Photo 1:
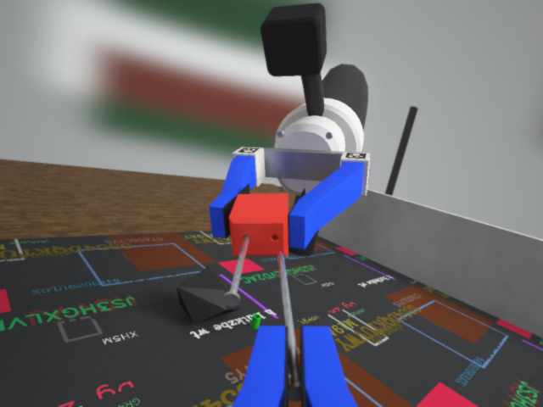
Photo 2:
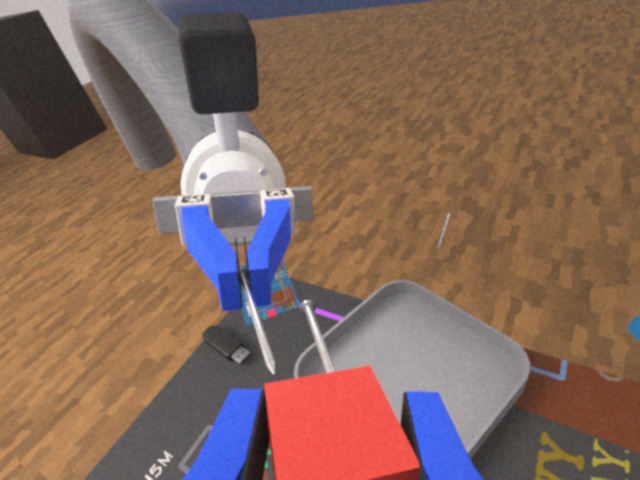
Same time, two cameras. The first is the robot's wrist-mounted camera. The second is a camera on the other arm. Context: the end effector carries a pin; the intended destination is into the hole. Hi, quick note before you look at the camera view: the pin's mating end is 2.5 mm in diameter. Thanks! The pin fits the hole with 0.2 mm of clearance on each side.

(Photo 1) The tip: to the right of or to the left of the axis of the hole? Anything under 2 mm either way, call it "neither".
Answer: right

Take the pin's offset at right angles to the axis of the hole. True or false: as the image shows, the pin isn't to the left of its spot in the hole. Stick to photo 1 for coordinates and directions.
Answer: True

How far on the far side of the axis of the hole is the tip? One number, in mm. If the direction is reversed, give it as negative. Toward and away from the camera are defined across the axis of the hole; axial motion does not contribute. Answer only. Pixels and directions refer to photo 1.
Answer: -0.2

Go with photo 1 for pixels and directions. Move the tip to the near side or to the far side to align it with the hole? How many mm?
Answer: 0.2 mm to the far side

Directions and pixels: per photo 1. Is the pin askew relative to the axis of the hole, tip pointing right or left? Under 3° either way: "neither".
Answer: left

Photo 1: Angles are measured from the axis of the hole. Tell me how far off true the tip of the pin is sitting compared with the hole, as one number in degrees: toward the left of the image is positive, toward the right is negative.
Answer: 6°
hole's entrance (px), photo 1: (274, 238)
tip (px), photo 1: (279, 251)
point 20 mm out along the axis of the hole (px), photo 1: (272, 265)
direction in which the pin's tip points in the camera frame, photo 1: [-0.05, -0.43, 0.90]
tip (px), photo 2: (273, 374)
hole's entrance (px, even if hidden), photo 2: (289, 403)
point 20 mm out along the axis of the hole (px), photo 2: (278, 349)
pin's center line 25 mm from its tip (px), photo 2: (257, 322)
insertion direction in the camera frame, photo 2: [0.23, 0.39, -0.89]
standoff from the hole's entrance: 10.6 mm
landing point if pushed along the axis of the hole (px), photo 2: (279, 404)
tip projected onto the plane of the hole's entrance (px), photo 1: (280, 237)

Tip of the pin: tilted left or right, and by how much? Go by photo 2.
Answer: Right by 6°
